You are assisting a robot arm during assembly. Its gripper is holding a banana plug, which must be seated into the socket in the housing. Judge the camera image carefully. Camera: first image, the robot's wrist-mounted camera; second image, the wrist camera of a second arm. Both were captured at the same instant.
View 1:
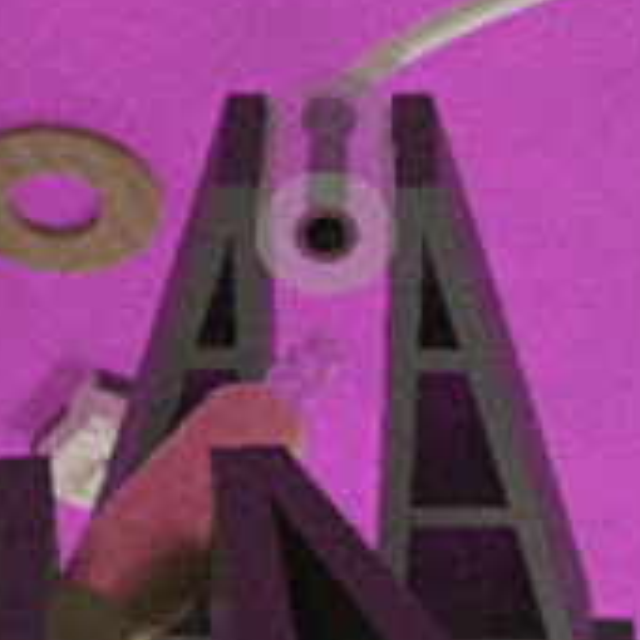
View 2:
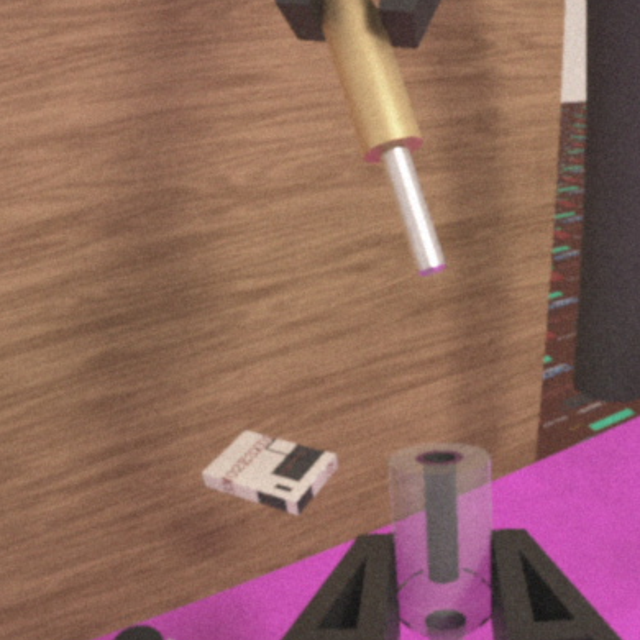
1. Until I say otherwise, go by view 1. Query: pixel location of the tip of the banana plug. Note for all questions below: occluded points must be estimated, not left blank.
(320,350)
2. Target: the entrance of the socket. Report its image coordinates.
(325,234)
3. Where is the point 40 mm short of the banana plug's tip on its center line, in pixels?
(131,575)
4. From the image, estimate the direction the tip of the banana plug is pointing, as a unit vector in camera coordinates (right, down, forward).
[0.39, -0.22, 0.90]
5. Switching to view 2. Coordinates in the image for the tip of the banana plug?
(432,273)
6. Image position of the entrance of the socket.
(439,457)
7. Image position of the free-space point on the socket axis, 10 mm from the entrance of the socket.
(436,385)
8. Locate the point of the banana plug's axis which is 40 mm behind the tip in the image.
(350,17)
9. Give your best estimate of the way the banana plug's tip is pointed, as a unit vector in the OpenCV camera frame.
[0.30, 0.95, 0.02]
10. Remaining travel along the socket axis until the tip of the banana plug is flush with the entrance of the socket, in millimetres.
24 mm
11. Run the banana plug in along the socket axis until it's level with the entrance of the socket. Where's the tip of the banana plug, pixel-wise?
(438,451)
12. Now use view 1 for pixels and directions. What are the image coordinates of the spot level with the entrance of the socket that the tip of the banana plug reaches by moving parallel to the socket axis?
(325,208)
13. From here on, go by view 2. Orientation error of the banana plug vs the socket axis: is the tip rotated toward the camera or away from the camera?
toward
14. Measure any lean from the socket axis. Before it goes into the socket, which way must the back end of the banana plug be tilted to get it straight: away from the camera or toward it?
The back end must be tilted 12.1° toward the camera.
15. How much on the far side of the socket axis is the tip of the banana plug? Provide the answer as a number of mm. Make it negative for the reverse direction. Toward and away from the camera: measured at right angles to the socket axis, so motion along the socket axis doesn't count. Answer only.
3
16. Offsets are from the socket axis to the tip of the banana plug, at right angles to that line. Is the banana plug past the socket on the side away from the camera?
Yes
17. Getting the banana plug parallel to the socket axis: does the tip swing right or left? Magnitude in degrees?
left, 15.7°
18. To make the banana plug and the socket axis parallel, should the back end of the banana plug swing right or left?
right
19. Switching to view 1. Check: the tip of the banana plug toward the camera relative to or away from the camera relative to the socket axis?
toward
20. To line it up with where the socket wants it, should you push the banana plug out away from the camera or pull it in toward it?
Push out
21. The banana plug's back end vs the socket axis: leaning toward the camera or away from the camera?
toward
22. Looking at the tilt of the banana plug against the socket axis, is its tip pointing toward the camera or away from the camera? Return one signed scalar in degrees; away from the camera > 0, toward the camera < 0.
11.6
